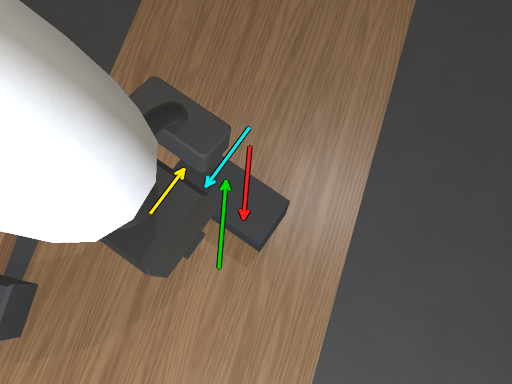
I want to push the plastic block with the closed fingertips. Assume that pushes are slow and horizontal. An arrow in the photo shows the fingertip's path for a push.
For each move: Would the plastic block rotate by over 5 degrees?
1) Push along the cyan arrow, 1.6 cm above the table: Yes.
